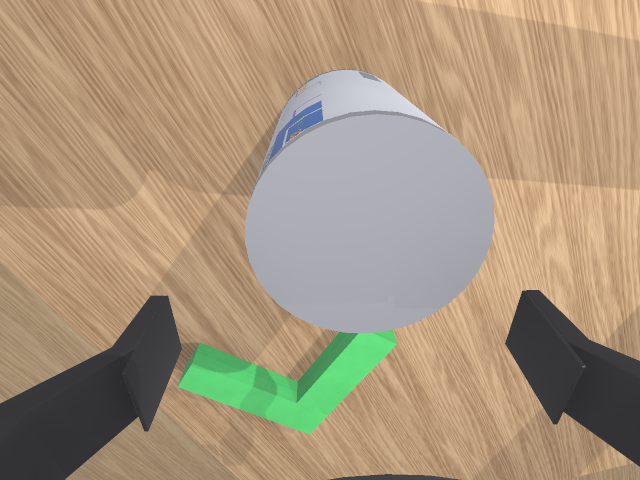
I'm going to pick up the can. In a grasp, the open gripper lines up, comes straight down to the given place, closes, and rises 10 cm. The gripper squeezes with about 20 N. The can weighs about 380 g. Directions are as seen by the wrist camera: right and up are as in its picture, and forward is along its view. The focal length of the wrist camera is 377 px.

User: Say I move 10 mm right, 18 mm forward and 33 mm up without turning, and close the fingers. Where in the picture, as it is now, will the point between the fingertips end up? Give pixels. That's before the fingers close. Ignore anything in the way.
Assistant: (370, 210)

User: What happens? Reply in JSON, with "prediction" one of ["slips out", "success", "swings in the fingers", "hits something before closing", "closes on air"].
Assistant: {"prediction": "success"}

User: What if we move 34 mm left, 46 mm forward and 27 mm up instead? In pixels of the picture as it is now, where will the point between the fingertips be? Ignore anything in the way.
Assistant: (254, 232)

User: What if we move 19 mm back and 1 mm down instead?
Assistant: (349, 340)
